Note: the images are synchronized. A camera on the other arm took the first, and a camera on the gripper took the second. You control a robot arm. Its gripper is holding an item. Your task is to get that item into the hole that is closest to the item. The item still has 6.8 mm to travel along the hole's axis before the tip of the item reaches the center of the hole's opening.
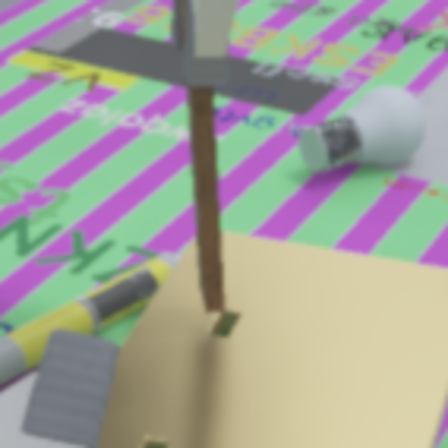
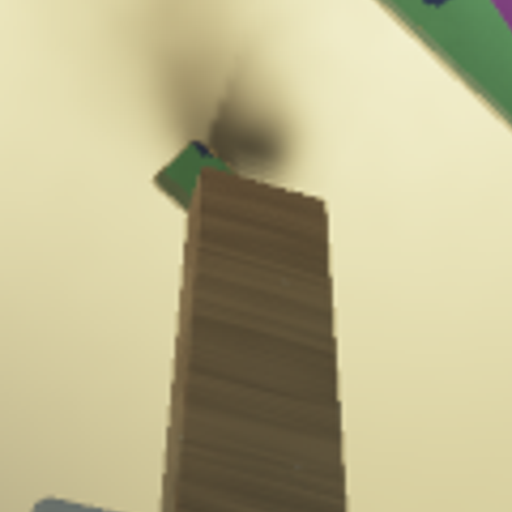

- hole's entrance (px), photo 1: [224, 323]
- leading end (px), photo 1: [212, 299]
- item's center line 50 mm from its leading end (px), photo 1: [202, 136]
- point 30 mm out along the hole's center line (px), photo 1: [225, 224]
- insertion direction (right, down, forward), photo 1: [-0.01, 0.79, 0.61]
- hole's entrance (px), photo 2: [220, 201]
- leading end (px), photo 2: [256, 208]
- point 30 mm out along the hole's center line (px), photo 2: [248, 360]
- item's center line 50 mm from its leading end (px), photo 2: [253, 455]
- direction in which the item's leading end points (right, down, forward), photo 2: [0.12, -0.46, 0.88]
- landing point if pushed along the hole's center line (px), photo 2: [249, 176]
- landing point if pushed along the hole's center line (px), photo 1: [212, 320]
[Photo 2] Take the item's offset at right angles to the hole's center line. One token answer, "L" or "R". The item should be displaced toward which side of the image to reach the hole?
L
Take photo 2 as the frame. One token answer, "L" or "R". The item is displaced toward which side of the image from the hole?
R
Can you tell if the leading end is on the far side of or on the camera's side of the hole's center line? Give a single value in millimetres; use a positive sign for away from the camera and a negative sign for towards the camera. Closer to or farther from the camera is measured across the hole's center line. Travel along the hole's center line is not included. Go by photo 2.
-2
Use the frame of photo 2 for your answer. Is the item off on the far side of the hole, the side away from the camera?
No
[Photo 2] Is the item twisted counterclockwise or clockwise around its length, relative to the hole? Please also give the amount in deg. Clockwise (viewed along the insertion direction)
counterclockwise, 28 deg
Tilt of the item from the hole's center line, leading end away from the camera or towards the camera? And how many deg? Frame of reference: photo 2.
away, 6 deg
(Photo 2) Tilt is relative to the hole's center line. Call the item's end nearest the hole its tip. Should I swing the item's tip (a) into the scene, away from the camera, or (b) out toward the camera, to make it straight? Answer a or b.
b
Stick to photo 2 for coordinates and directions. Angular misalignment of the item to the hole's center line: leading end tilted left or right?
right
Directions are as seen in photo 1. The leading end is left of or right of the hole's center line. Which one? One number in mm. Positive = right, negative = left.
-3
